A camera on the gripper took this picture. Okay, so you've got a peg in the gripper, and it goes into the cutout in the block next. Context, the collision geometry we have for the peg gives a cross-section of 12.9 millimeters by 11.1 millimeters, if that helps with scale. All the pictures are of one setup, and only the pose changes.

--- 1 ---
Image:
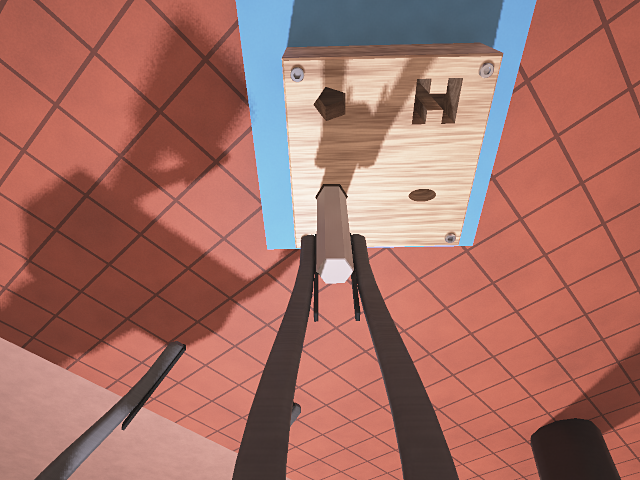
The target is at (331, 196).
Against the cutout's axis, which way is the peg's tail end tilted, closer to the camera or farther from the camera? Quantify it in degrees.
0°
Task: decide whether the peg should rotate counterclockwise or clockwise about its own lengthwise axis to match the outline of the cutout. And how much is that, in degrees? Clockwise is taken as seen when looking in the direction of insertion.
0°
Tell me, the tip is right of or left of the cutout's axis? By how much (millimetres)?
0 mm
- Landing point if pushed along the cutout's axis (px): (331, 196)

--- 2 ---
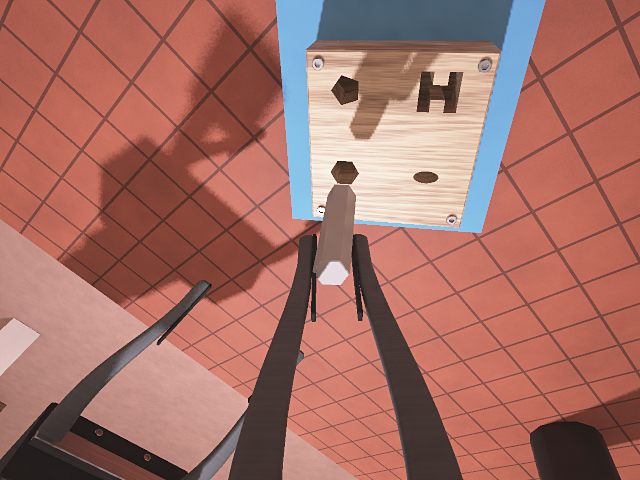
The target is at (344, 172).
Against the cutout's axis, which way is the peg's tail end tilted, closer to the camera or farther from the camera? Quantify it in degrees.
1° farther
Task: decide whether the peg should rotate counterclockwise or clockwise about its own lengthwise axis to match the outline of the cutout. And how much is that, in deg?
1° clockwise
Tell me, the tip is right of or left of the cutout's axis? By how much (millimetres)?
1 mm right
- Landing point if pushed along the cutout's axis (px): (349, 166)

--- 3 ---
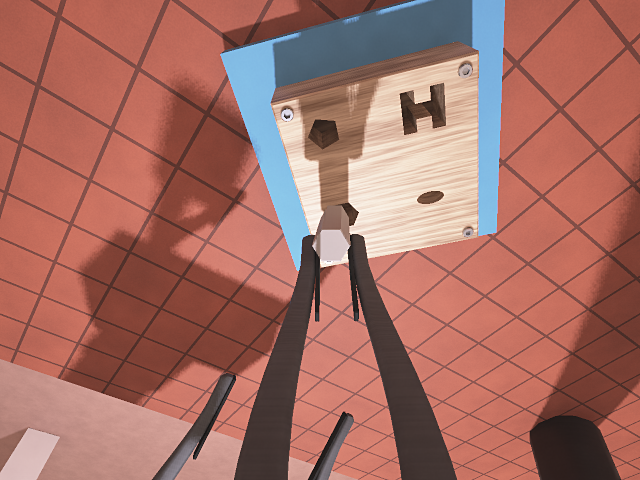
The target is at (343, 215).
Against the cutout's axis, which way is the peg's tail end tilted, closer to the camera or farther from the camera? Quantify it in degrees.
22° closer
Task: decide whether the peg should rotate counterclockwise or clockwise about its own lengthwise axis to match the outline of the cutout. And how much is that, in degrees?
12° counterclockwise
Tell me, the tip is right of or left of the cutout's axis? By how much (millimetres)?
4 mm left
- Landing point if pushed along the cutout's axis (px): (334, 213)

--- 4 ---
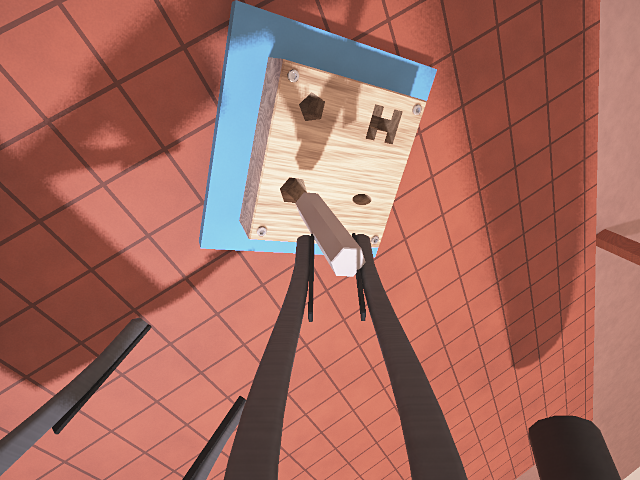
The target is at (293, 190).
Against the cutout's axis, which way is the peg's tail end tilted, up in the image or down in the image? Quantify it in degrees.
1° down
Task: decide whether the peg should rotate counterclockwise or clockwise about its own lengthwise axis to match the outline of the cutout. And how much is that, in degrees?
4° clockwise
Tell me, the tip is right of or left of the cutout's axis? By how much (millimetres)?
1 mm left
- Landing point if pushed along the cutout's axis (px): (292, 187)

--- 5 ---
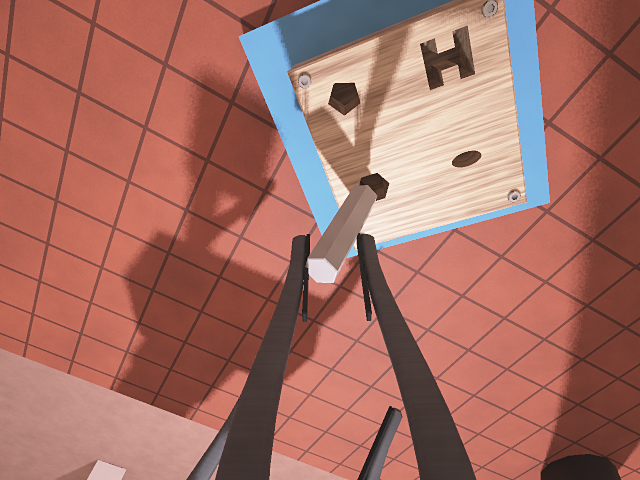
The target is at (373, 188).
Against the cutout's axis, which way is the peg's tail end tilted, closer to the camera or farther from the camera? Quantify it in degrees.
4° farther
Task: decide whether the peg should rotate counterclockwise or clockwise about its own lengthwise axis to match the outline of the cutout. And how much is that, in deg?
5° counterclockwise
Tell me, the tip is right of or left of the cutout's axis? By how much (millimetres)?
5 mm left
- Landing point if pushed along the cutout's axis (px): (363, 192)

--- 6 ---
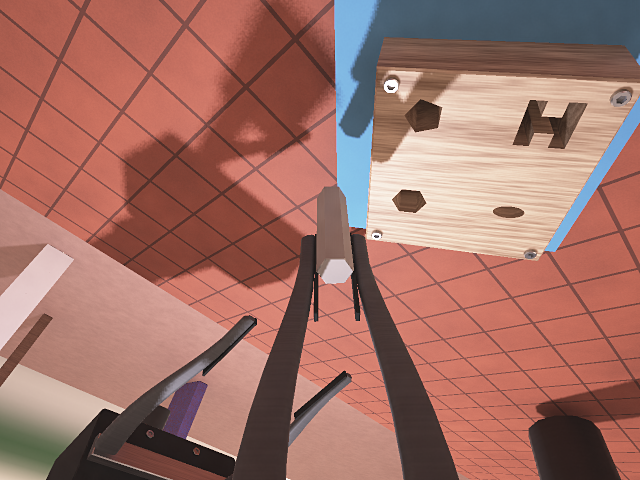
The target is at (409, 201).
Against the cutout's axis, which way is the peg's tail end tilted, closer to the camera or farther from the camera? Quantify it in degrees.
15° closer
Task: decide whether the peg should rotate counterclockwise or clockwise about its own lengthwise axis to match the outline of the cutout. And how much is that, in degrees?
0°
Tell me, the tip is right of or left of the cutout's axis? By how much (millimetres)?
34 mm left
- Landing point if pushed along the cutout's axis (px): (332, 194)

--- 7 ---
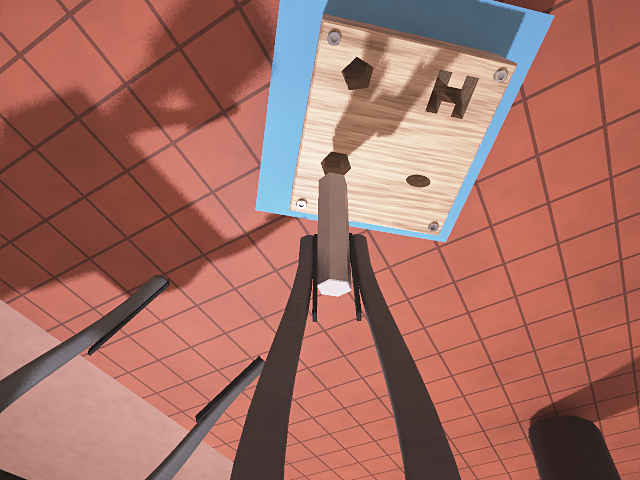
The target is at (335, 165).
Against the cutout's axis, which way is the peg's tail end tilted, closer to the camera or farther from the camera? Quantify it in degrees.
19° farther
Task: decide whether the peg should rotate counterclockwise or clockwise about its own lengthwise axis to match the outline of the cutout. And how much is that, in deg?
4° counterclockwise
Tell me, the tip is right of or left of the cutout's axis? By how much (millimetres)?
2 mm left
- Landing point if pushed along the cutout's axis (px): (331, 164)

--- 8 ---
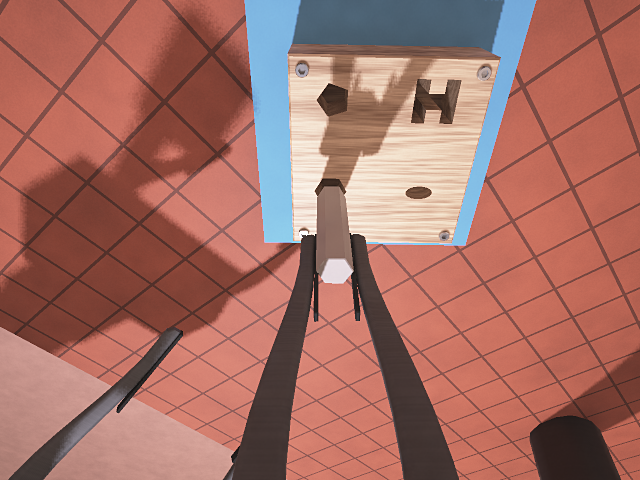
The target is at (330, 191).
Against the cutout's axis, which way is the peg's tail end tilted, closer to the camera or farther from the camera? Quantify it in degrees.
0°
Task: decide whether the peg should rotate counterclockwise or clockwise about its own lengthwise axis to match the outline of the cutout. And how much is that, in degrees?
0°
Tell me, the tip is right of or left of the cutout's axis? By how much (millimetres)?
0 mm
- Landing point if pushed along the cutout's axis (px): (331, 191)
